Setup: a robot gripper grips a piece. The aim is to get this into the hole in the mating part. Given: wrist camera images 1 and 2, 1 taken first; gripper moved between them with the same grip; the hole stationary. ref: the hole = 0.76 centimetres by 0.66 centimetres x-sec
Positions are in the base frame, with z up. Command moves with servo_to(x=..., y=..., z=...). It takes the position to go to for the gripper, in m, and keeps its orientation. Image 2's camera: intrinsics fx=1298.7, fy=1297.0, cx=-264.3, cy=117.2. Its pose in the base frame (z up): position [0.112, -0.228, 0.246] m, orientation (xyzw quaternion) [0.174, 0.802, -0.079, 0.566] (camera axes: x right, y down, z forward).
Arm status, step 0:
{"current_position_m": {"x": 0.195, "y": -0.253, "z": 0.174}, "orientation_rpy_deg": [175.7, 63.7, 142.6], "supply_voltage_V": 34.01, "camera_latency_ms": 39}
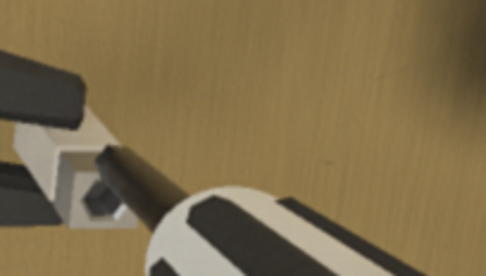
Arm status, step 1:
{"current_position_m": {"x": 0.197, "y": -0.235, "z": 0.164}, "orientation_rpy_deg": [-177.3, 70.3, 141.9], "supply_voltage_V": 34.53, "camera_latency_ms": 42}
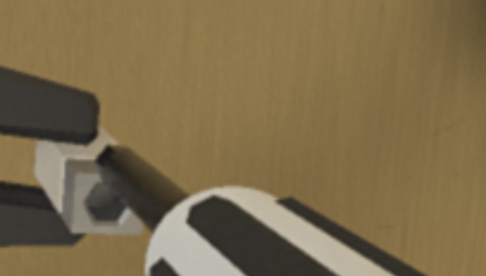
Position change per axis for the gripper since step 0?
{"x": 0.002, "y": 0.018, "z": -0.010}

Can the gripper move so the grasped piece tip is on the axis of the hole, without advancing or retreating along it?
servo_to(x=0.201, y=-0.229, z=0.164)

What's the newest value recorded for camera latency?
42 ms
